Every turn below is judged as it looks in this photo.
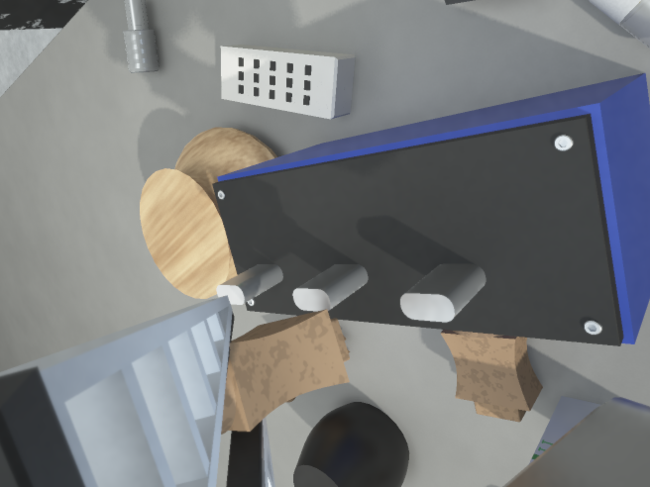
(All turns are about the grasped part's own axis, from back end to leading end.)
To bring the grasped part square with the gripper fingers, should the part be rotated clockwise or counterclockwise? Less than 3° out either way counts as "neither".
clockwise
